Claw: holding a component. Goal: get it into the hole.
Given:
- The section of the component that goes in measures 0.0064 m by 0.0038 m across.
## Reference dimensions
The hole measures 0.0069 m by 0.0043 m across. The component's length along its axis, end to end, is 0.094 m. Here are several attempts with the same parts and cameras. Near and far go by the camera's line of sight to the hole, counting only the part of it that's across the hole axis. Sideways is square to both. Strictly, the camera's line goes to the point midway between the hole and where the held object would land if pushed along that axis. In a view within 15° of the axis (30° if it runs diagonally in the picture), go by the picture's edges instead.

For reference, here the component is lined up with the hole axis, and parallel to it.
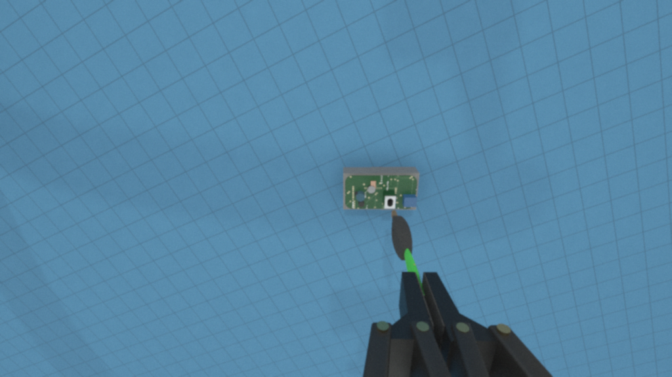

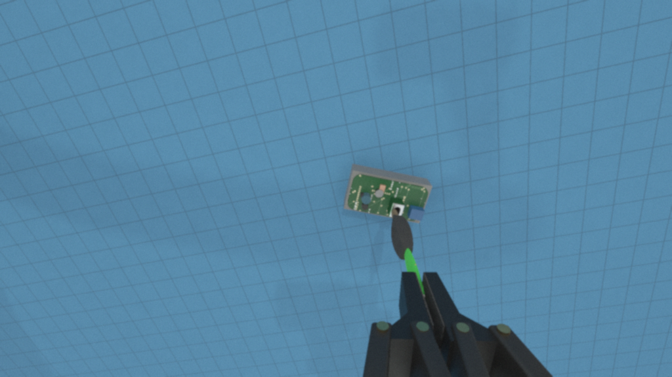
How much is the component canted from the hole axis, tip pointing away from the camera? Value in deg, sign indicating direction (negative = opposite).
0

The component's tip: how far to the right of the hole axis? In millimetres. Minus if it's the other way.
-2
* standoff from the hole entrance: 2 mm

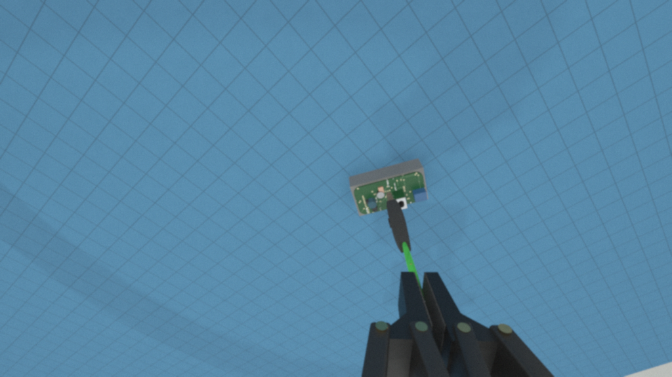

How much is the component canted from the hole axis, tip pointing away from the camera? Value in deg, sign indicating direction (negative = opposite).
0

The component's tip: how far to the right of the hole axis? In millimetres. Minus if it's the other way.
-7

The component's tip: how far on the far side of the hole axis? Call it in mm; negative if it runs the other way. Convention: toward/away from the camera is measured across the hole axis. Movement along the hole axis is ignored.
-30
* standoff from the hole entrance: 24 mm

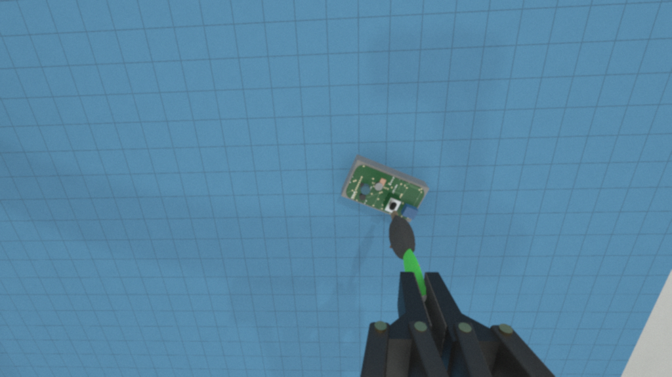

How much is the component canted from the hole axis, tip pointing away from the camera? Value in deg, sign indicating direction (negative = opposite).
0

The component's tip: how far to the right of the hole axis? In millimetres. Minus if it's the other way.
-1

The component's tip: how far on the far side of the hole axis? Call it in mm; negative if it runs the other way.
1
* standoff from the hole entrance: 10 mm

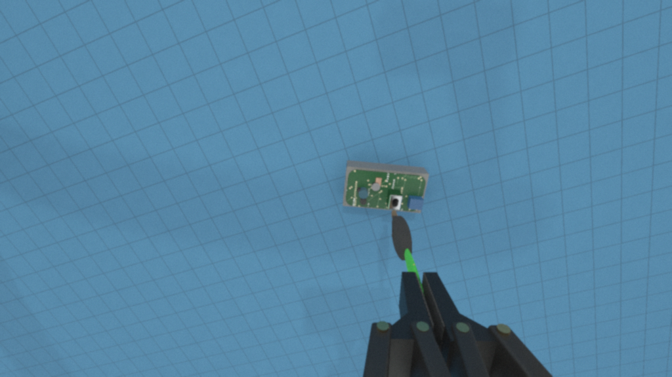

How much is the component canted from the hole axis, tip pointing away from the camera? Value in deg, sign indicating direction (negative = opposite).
0

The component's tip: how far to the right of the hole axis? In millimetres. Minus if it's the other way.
-4

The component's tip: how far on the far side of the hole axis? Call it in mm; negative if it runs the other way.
7
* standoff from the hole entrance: 2 mm
